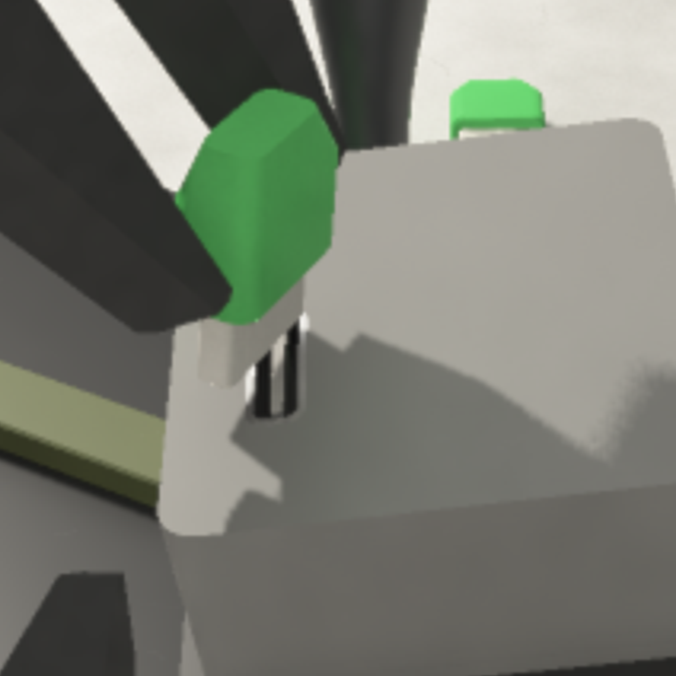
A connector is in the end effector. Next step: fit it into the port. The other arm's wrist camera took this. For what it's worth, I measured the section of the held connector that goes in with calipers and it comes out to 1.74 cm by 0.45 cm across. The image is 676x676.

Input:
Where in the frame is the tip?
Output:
(251, 345)
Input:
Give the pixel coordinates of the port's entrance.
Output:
(276, 365)
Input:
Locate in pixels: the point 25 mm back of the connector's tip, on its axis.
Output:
(260, 147)
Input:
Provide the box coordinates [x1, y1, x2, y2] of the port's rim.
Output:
[252, 312, 299, 421]
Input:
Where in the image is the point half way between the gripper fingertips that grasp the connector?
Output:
(250, 247)
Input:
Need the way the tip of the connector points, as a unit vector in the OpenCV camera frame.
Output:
[-0.08, 0.81, 0.58]
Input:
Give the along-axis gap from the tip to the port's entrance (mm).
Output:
3 mm
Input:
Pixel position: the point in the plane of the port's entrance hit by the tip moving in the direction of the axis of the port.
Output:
(256, 367)
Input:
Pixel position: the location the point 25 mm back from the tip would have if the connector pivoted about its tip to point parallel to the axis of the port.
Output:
(208, 157)
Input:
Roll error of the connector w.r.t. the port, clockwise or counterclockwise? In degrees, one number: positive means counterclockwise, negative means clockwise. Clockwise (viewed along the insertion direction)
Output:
-27
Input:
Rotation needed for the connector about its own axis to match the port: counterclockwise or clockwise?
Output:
counterclockwise
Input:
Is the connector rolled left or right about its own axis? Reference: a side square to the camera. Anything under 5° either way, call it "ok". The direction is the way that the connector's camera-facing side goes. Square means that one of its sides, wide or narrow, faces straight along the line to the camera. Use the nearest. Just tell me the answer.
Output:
left
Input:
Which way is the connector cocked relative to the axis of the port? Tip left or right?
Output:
left
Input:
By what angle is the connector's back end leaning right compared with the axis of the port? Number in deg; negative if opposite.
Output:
12
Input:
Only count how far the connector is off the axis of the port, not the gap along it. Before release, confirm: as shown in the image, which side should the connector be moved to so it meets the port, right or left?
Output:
Right
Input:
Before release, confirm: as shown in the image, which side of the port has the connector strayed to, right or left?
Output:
Left
